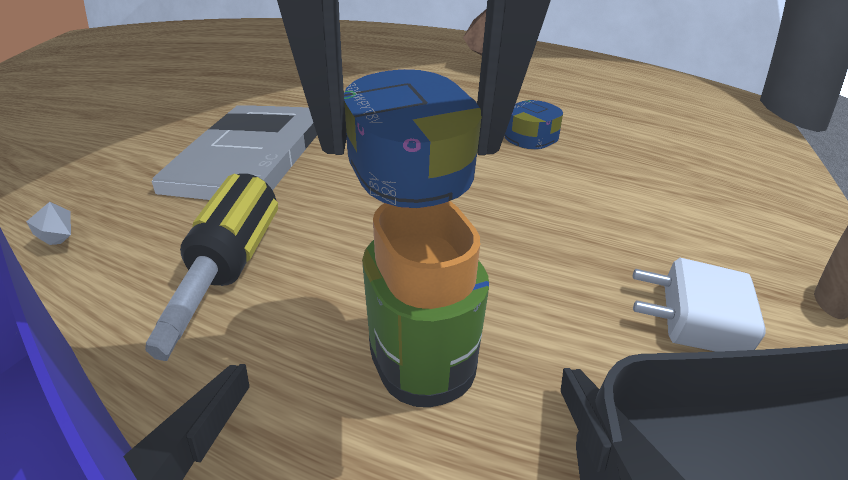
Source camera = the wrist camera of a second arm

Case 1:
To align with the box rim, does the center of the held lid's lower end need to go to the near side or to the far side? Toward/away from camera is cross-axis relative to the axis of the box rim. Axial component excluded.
near side
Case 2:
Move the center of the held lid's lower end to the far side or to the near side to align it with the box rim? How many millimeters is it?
11.8 mm to the near side
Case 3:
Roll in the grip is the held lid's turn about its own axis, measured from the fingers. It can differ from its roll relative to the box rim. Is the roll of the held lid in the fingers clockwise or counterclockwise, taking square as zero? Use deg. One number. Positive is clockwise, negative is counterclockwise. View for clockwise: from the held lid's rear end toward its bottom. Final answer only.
-21.2
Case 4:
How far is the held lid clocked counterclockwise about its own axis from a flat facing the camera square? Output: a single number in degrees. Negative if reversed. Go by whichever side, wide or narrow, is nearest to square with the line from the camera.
22.4
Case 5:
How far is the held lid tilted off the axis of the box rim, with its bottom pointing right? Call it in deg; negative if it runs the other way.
-0.8
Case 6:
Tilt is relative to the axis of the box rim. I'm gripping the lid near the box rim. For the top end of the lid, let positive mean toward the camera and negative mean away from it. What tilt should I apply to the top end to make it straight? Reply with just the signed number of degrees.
-6.3
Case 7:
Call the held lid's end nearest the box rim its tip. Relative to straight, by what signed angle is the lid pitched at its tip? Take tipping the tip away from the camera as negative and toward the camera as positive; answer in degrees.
-6.3°
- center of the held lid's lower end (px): (409, 162)
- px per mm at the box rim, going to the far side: 2.3
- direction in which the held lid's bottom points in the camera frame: [-0.03, 0.71, 0.70]
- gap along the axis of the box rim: 12.8 mm
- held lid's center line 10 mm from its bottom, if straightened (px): (409, 128)
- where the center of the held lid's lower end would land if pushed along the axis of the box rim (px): (409, 202)
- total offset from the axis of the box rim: 12.6 mm
